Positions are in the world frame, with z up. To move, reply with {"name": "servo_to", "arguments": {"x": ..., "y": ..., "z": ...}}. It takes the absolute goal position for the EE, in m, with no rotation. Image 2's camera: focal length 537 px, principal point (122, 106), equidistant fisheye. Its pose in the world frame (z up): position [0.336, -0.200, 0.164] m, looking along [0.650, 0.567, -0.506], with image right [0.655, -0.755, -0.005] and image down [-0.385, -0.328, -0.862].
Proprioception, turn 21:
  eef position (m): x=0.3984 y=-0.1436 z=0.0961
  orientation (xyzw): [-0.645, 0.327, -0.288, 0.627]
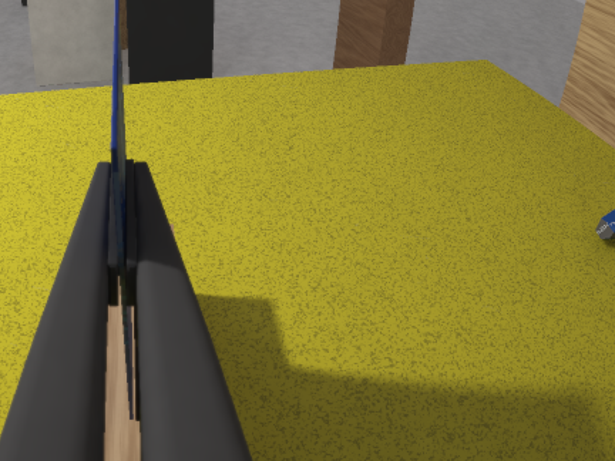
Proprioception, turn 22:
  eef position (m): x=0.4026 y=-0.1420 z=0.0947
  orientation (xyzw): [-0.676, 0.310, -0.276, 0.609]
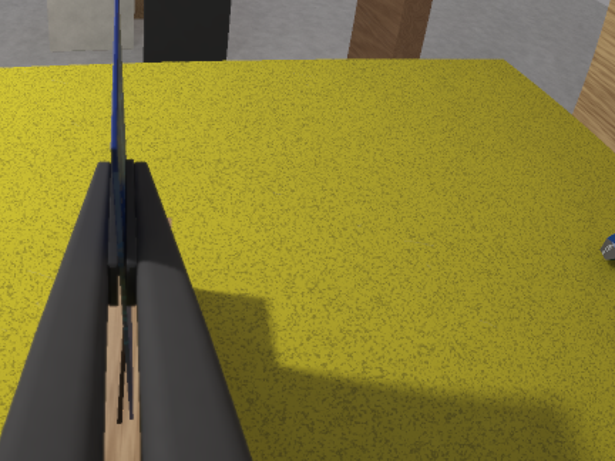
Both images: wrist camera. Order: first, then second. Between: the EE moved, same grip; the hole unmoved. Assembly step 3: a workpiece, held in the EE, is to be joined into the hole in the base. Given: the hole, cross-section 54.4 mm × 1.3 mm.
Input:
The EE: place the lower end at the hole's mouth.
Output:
{"name": "servo_to", "arguments": {"x": 0.4015, "y": -0.1406, "z": 0.0910}}

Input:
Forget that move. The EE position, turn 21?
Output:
x=0.3984 y=-0.1436 z=0.0961

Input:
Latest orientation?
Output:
[-0.676, 0.310, -0.276, 0.609]

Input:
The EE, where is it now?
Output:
x=0.4026 y=-0.1420 z=0.0947
